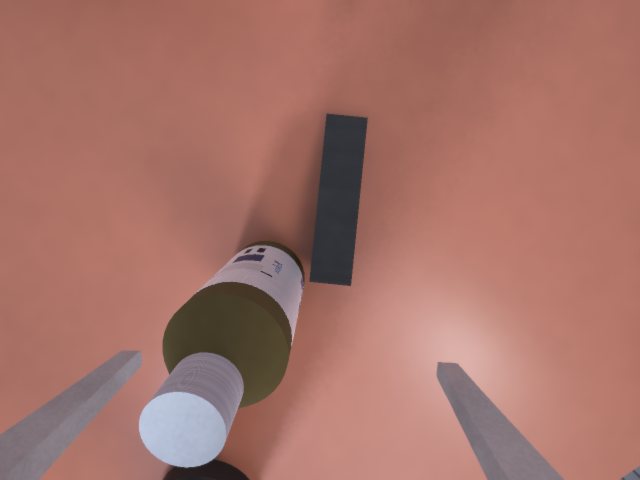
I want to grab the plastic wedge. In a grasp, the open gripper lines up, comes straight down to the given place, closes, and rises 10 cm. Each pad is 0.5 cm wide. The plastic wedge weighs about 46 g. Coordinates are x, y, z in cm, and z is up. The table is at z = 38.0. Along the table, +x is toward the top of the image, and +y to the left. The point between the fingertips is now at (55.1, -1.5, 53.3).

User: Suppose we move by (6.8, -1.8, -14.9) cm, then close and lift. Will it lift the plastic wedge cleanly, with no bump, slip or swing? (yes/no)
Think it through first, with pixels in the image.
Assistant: Open fingertips: (275, 146) and (402, 150)
Their height above the table: 0.4 cm
Way in: clear.
The fingers overlap it by 0.5 cm from their tips.
Width at the pads: 2.7 cm
Once gripped, the pads press on it head-on.
Weight: about 46 g
Center of mass: (336, 220), 4.9 cm horizontally from the middle of where it's gripped
The pads can hold that.
Answer: yes
